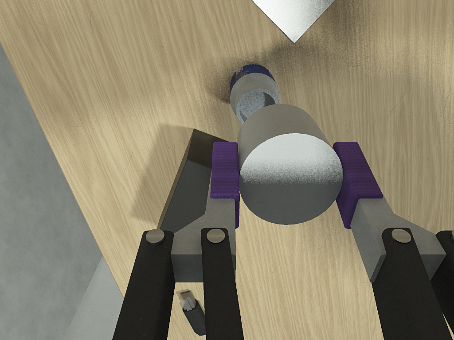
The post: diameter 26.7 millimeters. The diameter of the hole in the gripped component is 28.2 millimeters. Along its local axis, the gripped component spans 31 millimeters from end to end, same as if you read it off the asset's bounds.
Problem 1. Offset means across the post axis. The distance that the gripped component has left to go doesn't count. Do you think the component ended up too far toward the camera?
Yes
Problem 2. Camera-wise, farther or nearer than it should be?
Nearer
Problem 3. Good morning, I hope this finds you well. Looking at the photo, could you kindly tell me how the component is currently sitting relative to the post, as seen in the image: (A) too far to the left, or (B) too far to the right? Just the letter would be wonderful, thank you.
B
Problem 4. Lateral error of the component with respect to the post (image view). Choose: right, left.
Right
